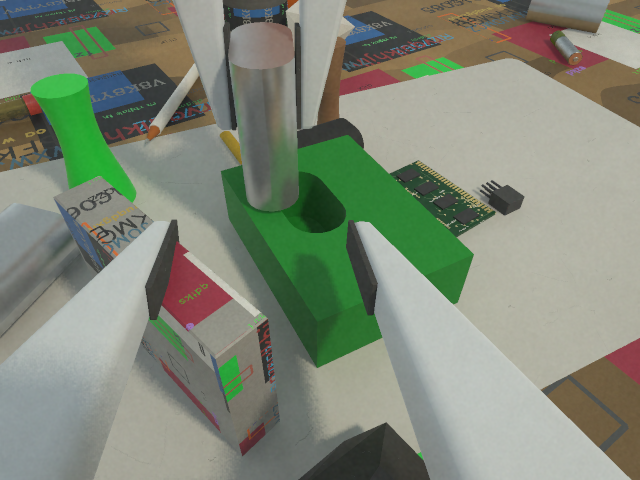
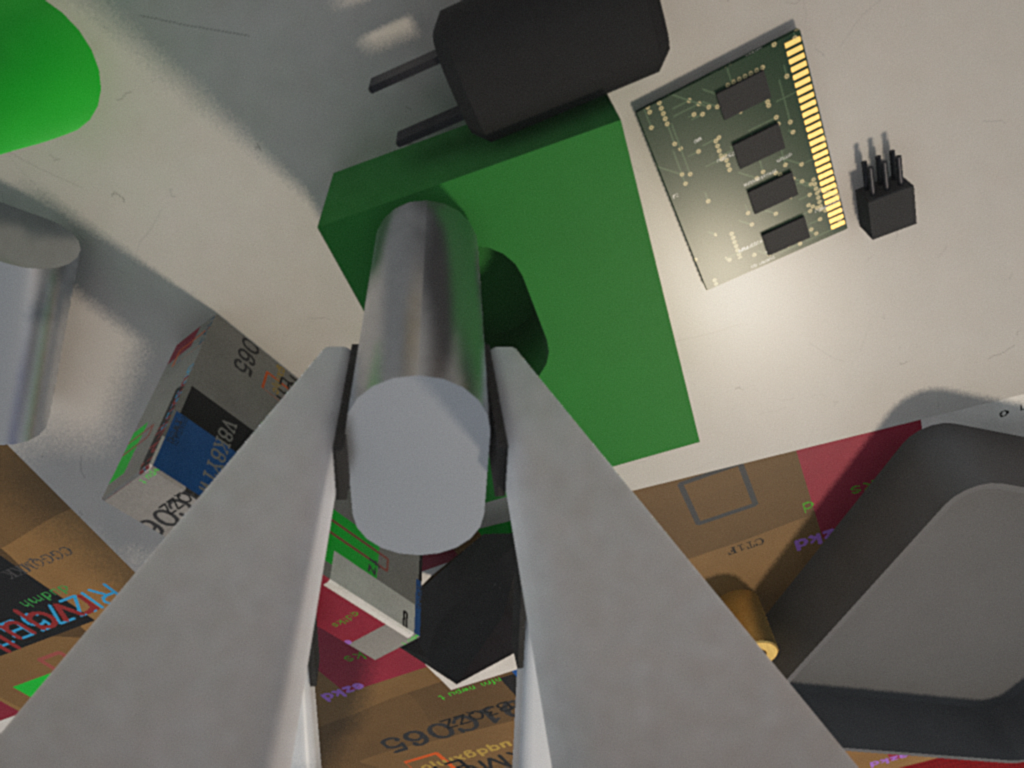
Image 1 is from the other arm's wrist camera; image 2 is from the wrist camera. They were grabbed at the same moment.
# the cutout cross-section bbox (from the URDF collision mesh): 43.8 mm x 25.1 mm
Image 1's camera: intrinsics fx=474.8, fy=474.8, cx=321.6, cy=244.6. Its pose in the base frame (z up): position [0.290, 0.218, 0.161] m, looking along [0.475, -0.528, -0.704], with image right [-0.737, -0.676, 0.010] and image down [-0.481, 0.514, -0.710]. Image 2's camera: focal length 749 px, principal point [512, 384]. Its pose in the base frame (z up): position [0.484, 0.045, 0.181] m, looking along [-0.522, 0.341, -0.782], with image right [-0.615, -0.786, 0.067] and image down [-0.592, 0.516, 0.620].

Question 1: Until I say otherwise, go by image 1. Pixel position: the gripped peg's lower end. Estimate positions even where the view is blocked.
[272, 181]
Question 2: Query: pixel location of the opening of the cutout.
[306, 200]
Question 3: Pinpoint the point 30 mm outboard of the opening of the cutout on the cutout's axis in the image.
[305, 140]
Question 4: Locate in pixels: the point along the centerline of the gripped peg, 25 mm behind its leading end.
[268, 131]
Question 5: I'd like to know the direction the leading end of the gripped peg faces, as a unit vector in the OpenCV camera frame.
[-0.01, 0.71, 0.70]
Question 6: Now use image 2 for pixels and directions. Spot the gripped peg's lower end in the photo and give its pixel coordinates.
[426, 285]
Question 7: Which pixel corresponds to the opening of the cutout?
[486, 324]
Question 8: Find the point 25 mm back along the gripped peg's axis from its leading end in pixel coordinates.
[424, 348]
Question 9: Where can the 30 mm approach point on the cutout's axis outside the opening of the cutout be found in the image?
[491, 404]
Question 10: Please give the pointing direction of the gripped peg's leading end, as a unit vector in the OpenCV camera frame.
[-0.07, -0.62, 0.78]
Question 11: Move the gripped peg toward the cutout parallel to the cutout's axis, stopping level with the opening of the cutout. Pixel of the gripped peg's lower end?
[427, 280]
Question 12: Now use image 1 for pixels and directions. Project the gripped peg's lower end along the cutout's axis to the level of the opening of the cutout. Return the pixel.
[272, 184]
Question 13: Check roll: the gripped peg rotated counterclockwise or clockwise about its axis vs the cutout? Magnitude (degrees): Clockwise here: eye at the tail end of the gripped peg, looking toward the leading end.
23 degrees clockwise
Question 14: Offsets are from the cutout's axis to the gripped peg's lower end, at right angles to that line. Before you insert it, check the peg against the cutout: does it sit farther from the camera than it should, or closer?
Farther
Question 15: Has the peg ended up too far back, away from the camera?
Yes
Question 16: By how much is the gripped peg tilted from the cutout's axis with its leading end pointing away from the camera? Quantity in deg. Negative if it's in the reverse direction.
0
